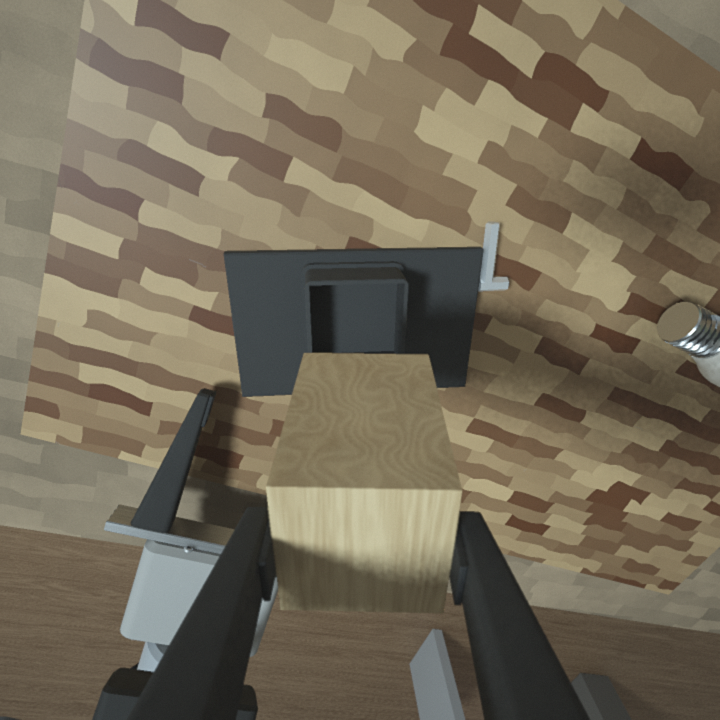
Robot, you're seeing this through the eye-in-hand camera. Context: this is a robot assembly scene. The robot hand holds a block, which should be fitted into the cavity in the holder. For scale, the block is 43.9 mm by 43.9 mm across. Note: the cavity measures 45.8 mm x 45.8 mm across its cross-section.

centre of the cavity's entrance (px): (357, 328)
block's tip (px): (365, 405)
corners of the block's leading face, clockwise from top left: (303, 352), (428, 354), (419, 453), (309, 451)
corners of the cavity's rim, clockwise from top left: (308, 285), (404, 283), (400, 367), (312, 371)
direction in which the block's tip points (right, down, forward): [0.02, -0.47, 0.88]
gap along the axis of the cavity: 66 mm
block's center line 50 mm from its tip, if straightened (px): (385, 503)
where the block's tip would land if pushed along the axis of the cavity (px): (350, 334)
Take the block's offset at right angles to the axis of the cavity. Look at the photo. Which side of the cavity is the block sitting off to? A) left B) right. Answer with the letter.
A
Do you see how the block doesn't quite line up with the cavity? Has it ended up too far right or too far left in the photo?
It's ended up too far left.
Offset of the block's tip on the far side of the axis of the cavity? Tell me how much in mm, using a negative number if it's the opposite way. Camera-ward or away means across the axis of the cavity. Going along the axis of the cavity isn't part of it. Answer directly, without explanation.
2
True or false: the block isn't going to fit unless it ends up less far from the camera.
True
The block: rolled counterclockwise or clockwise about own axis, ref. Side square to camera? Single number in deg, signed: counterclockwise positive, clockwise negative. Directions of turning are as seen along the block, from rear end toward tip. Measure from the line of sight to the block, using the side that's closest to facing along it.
0
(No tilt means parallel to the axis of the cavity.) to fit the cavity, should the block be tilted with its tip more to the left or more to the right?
left
